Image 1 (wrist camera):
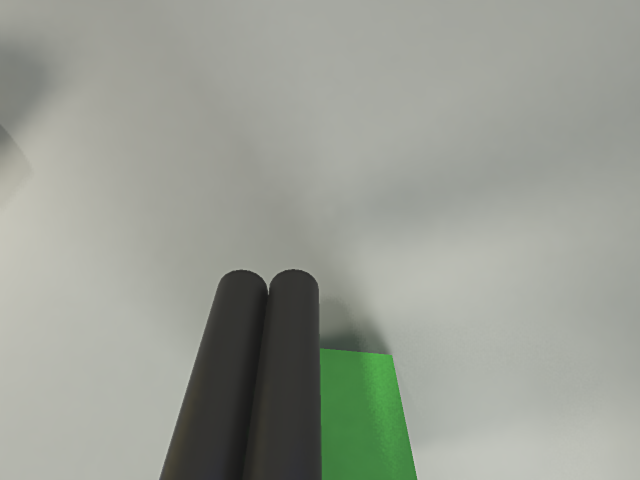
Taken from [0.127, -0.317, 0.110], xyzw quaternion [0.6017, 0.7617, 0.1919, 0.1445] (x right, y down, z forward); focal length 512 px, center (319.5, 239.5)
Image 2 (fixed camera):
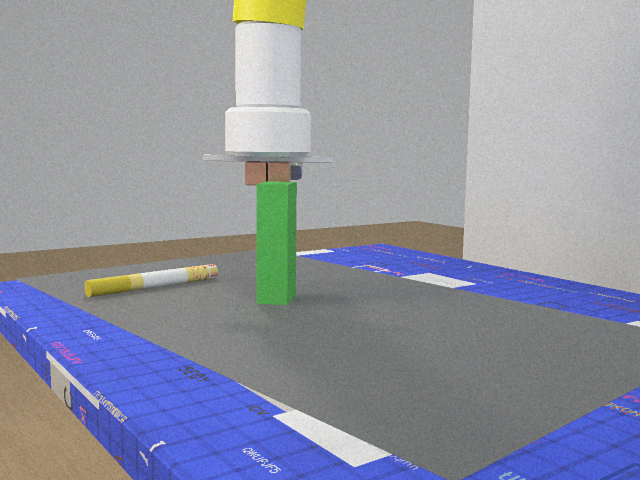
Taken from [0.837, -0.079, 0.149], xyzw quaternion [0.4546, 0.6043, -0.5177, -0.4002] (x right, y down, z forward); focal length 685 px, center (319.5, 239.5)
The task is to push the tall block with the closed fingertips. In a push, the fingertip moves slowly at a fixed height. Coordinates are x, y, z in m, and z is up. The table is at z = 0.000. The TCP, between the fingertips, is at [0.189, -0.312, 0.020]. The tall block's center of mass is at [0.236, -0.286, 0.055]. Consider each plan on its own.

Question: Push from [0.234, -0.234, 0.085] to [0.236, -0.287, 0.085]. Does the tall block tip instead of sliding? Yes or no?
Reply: Yes

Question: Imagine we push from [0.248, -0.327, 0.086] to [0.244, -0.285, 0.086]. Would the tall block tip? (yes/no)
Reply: yes
